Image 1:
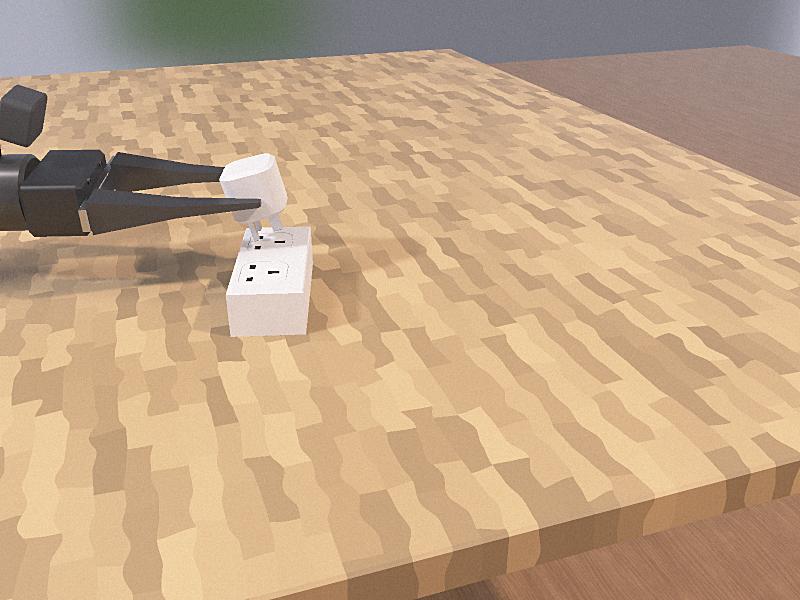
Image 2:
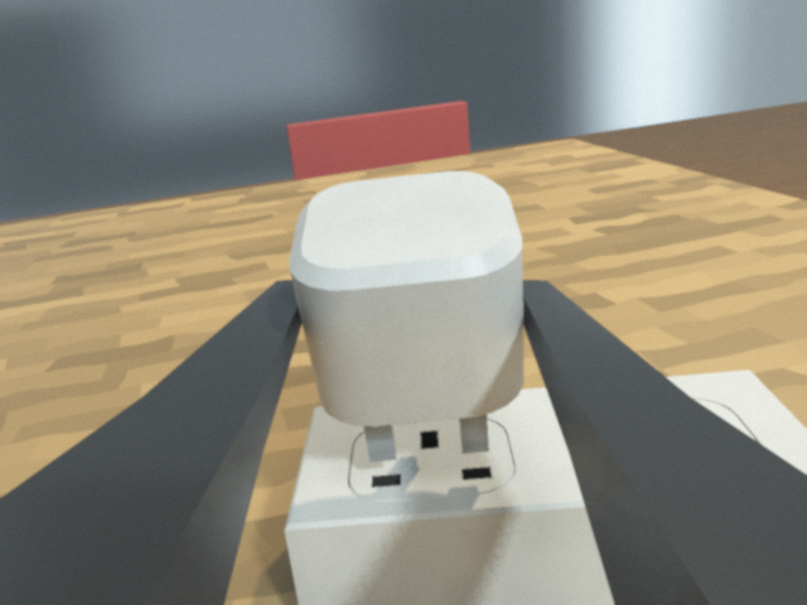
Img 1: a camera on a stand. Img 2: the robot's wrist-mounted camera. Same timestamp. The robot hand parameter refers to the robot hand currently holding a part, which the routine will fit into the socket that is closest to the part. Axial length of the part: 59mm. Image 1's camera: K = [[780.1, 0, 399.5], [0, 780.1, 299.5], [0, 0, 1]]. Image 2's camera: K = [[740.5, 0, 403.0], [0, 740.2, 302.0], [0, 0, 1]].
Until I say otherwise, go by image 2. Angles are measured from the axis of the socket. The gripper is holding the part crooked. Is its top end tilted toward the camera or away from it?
toward
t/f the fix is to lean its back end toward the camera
false
